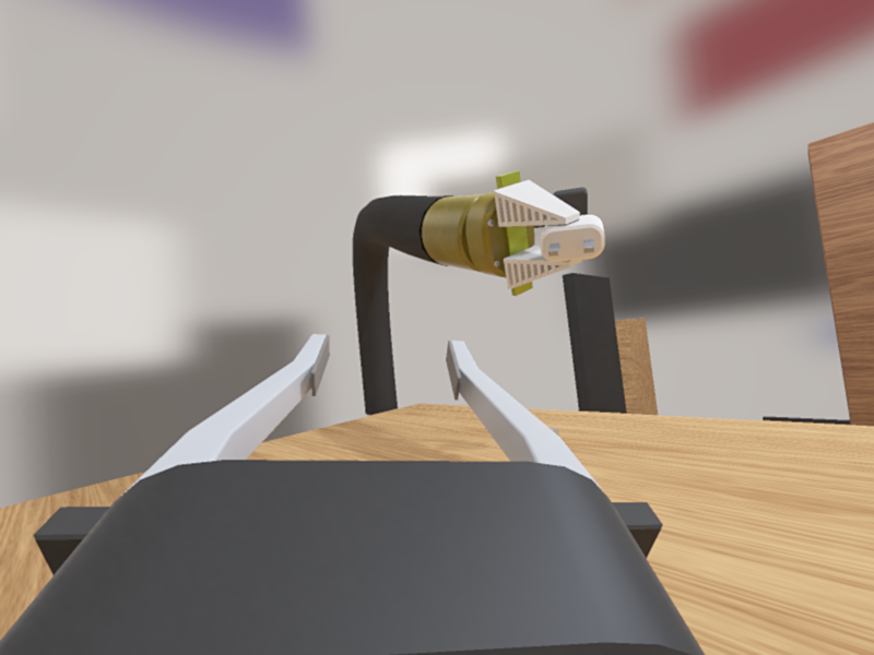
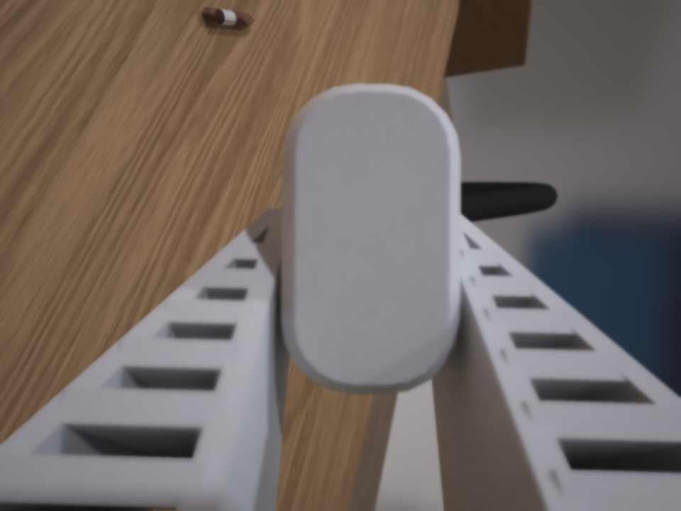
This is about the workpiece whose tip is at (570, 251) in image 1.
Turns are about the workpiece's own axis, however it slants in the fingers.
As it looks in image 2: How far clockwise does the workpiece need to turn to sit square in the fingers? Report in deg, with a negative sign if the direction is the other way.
+1
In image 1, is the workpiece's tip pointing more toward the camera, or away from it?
toward
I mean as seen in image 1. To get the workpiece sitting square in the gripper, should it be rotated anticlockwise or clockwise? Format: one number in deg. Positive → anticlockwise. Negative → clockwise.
+1
